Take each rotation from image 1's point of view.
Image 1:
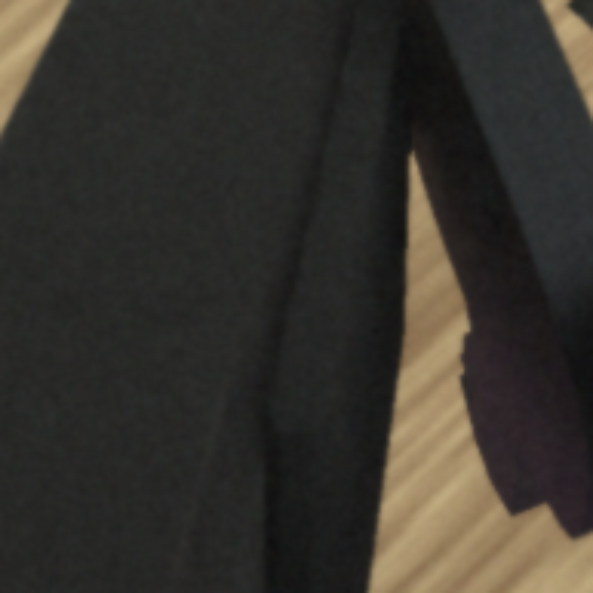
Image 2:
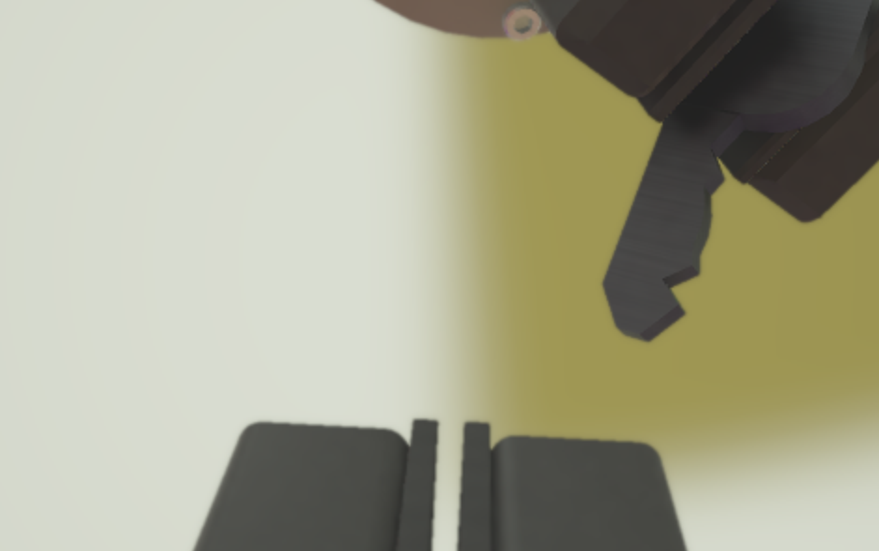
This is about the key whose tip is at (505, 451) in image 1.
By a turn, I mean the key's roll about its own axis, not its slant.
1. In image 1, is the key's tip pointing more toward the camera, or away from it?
Away
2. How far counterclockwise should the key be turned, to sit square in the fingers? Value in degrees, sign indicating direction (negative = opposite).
-24
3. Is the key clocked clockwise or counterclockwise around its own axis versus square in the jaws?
Counterclockwise
